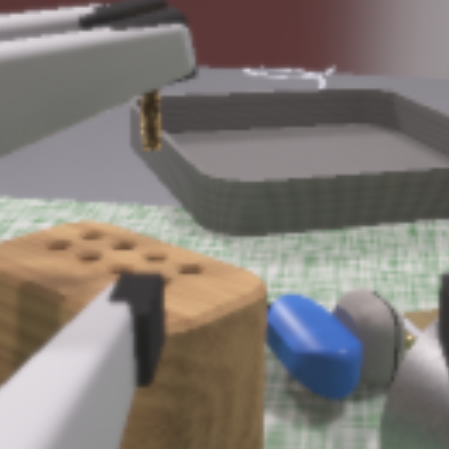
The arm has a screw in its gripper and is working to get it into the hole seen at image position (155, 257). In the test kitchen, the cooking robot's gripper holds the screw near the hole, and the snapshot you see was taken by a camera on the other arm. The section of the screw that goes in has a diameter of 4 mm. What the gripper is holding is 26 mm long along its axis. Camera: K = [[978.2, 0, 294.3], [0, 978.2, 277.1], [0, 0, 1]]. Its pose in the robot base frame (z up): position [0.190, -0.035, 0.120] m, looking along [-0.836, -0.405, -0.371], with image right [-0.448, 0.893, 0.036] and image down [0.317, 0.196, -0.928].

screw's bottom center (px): [152, 148]
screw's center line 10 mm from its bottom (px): [150, 100]
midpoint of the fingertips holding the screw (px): [177, 33]
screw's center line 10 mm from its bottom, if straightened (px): [151, 99]
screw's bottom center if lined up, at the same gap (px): [153, 141]

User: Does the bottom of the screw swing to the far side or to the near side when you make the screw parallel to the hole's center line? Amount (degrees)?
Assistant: Unclear from this view: somewhere between 26° to the near side and 16° to the far side. A closer look or another angle would help.

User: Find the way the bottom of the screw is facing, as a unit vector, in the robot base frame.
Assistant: [-0.05, -0.01, -1.00]

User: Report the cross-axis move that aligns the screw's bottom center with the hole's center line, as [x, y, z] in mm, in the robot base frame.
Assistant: [-4.9, -3.0, 0.0]

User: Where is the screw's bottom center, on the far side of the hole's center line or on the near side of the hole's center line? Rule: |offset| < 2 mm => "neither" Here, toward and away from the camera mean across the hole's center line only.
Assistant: near side

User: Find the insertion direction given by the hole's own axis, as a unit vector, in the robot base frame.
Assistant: [0.00, 0.00, -1.00]
